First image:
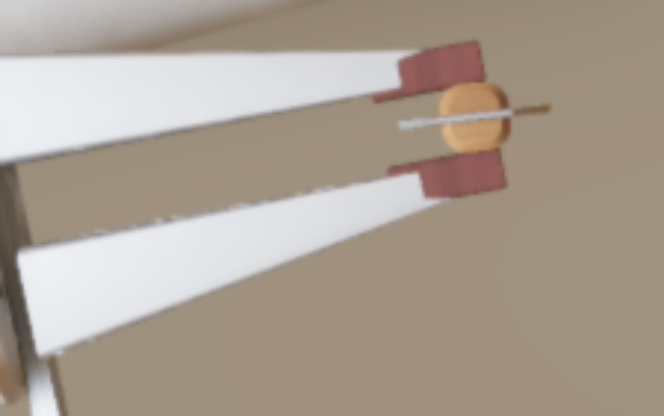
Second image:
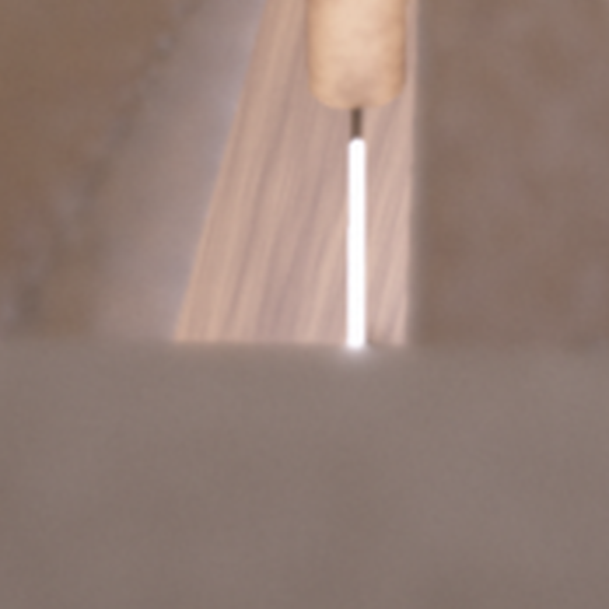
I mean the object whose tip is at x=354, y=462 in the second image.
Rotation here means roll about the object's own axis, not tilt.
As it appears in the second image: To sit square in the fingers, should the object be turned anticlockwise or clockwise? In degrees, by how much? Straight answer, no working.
clockwise, 5 degrees
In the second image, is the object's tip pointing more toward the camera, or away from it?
away
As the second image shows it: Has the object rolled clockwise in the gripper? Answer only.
no
